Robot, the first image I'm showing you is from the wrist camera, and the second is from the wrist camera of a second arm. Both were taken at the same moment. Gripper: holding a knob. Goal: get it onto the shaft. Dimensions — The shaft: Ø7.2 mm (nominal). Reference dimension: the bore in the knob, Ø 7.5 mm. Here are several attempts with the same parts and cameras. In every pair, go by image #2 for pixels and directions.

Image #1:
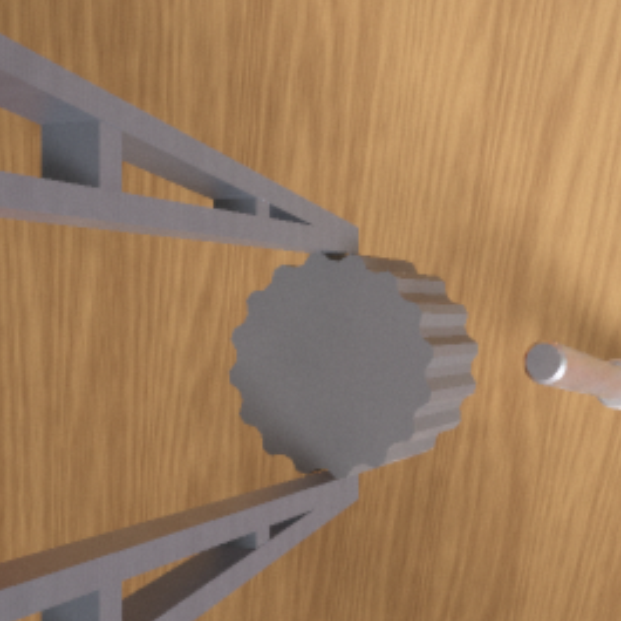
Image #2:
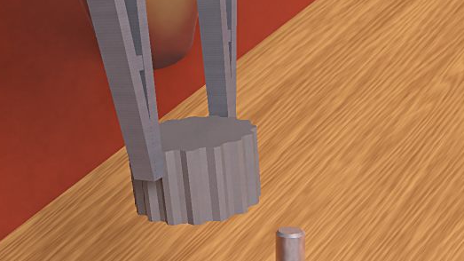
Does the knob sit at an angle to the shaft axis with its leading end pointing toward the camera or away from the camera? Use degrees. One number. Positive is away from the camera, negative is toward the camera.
6
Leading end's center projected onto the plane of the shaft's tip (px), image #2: x=198, y=217

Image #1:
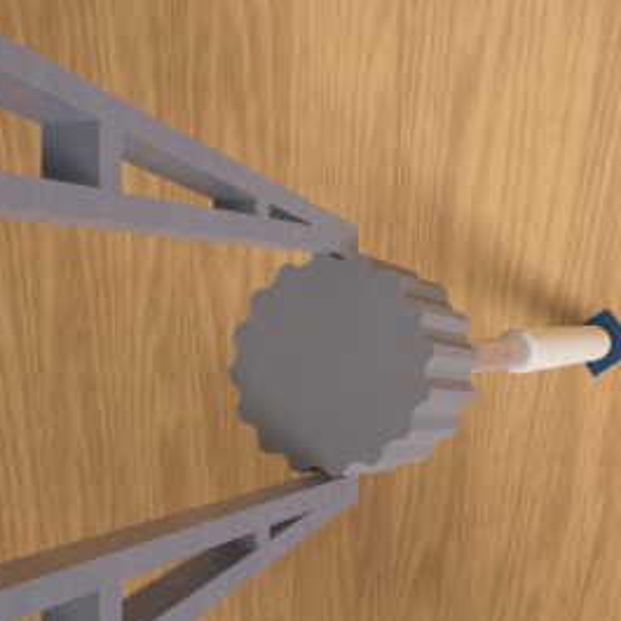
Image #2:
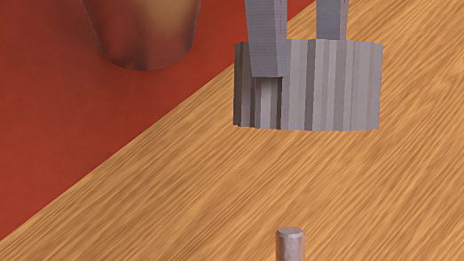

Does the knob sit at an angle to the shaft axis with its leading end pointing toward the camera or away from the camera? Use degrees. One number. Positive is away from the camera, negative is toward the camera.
-5
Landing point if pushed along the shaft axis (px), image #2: x=303, y=232

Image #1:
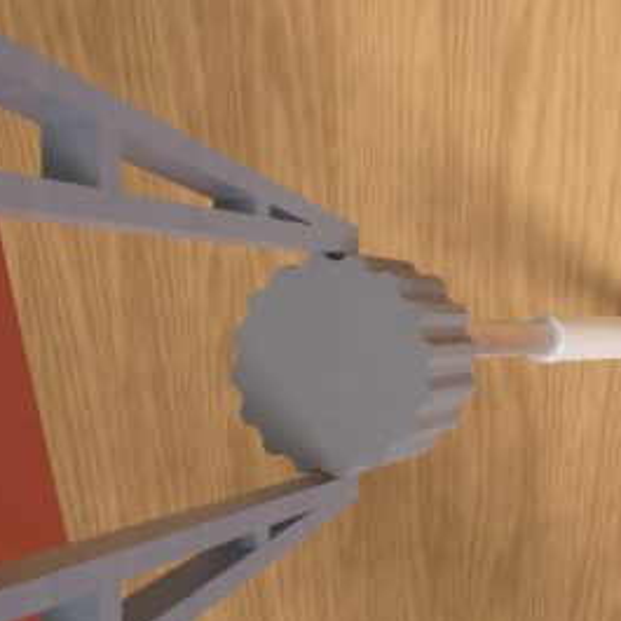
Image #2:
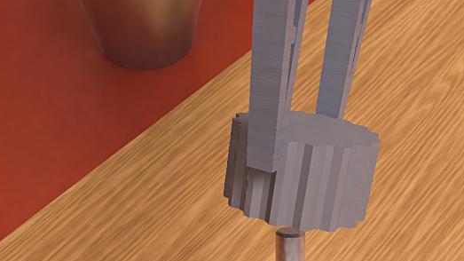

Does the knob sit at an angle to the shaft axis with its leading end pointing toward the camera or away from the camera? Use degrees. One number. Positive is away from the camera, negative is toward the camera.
5
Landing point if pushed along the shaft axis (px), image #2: x=293, y=235

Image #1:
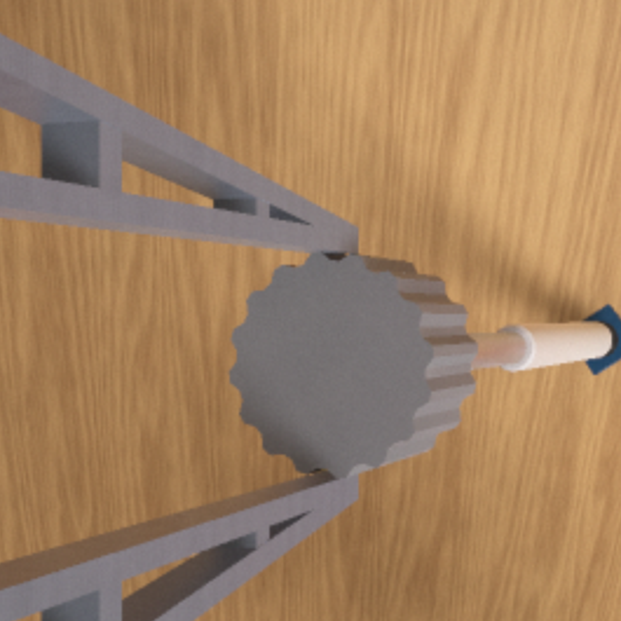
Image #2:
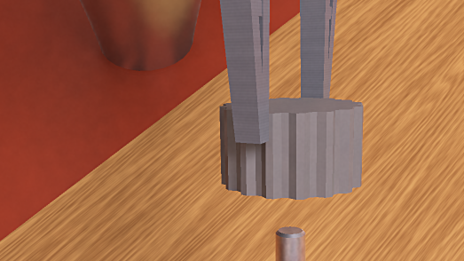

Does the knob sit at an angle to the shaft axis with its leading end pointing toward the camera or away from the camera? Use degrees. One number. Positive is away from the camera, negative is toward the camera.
0
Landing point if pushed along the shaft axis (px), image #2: x=290, y=230

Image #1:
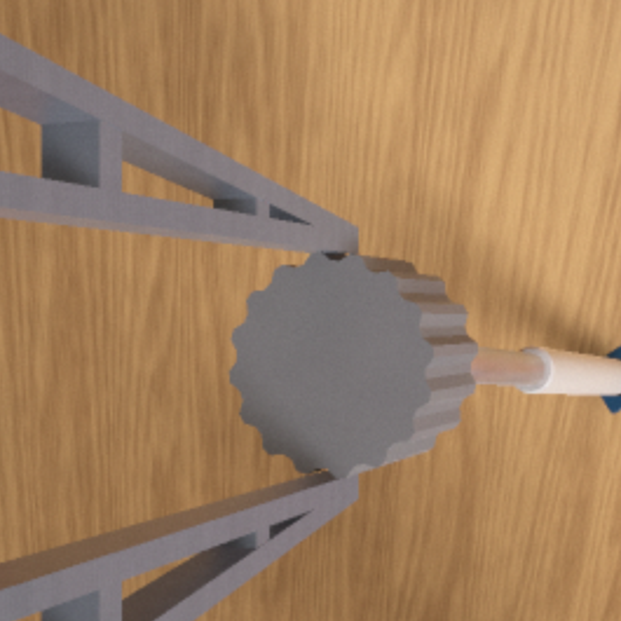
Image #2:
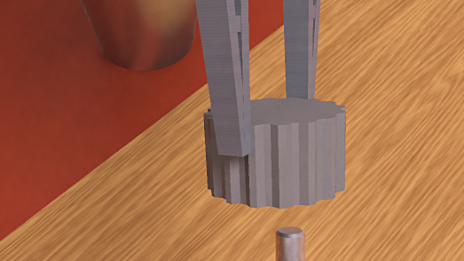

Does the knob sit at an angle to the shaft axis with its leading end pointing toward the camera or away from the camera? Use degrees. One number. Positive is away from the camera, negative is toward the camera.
4
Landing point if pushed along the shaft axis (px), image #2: x=275, y=228
